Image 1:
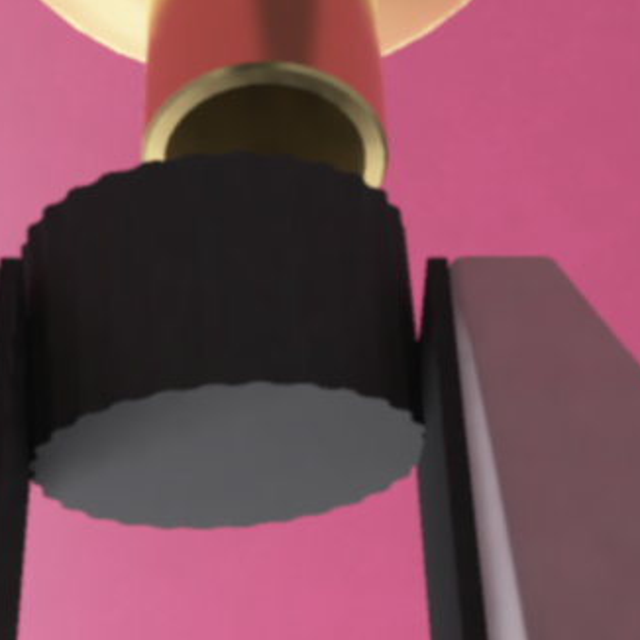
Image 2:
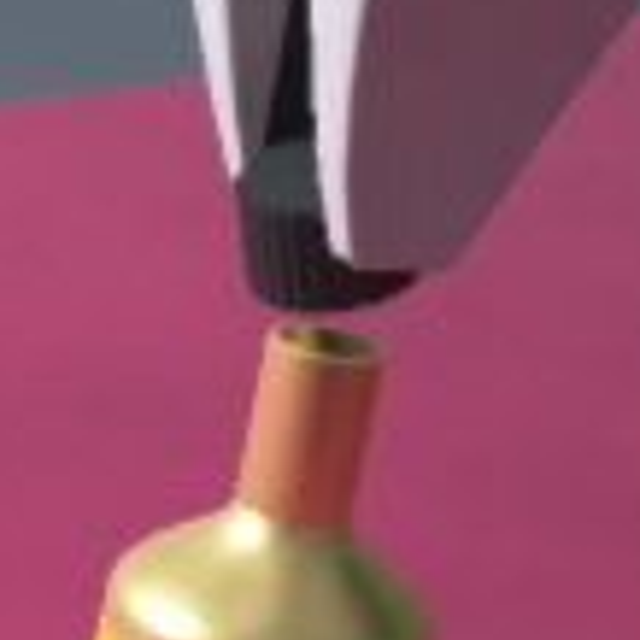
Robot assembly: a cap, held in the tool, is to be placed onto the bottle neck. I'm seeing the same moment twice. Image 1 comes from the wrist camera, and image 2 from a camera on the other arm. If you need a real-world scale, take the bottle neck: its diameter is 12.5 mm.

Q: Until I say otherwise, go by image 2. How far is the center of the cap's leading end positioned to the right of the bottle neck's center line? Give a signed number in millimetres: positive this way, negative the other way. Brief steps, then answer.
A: Leading end at (335, 271), bottle neck at (328, 341)
Gap along the axis ≈ 6.7 mm
Pushed straight on, it lands at (322, 333)
Its miss has a component of 7.6 px to the left
Scale that way ≈ 9.68 px/mm
Offset = 7.6 / 9.68 = 0.8 mm
Answer: -0.8

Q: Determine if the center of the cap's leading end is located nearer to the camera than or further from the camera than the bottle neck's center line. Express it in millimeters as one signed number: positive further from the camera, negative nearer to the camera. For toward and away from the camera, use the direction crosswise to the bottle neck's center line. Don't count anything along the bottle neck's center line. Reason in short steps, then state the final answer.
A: Image 2: leading end at (335, 271), bottle neck at (328, 341)
Image 1: leading end at (213, 248), bottle neck at (264, 164)
Let g be the gap along the axis, d the offset away from image 2's camera, and s the offset to the right in image 2
s ≈ -0.8 mm
In image 2 it looks 7.1 mm out along the axis: 0.96 g + 0.27 d = 7.1
In image 1 it looks -2.6 mm across the axis (right is positive): -0.86 d + 0.51 s = -2.6
Solving: g = 6.7 mm, d = 2.5 mm
Answer: 2.5

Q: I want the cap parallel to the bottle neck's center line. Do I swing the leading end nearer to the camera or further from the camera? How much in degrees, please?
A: 14° nearer
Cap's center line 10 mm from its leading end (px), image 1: (227, 442)
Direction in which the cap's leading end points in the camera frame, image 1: [-0.07, -0.93, 0.36]
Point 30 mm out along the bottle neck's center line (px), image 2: (389, 49)
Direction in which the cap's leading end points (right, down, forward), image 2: [0.15, 0.80, 0.59]
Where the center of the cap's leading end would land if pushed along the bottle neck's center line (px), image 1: (213, 156)

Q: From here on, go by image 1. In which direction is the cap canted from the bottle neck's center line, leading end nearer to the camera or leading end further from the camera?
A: Nearer

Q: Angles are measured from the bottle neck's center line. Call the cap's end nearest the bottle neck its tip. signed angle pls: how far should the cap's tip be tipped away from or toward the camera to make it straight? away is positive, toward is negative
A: +20°

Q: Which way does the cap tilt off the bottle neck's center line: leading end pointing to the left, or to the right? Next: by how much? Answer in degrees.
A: 4° left

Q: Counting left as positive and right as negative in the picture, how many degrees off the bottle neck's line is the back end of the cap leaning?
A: -4°
